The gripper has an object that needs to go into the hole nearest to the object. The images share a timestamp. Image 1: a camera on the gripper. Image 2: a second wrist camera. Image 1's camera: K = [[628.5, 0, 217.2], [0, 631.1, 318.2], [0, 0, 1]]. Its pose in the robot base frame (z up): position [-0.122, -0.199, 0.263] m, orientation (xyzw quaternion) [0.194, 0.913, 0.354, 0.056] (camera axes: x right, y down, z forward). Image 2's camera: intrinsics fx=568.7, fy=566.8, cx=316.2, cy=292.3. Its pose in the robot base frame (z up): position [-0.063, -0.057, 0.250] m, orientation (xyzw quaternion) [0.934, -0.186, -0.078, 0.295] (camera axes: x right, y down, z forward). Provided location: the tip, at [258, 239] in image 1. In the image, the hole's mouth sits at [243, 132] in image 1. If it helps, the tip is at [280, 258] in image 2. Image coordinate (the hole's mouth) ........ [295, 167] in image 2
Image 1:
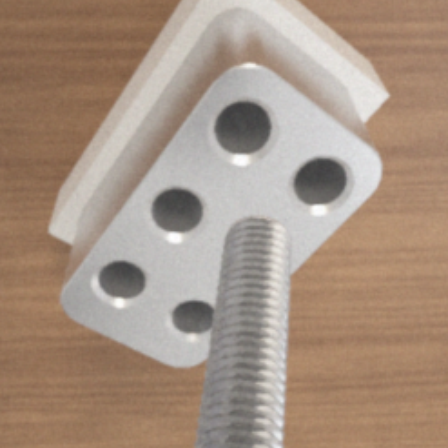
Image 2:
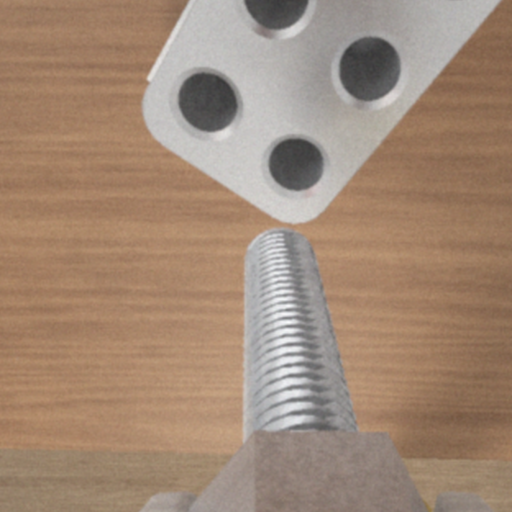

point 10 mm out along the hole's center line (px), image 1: [245, 147]
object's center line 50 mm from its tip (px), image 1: [241, 423]
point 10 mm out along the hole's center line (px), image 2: [293, 181]
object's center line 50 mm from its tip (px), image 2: [297, 399]
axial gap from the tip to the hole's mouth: 54 mm
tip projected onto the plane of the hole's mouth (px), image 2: [296, 164]
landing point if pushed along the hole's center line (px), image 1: [243, 135]

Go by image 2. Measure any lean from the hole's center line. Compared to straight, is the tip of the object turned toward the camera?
No

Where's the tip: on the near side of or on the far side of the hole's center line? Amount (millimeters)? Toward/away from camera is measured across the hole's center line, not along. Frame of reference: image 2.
near side, 1 mm

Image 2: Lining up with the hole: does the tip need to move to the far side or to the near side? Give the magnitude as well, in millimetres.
far side, 1 mm

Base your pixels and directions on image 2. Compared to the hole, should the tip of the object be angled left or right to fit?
Right.

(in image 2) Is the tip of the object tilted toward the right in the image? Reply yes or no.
no

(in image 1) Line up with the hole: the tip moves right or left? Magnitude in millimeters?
0 mm
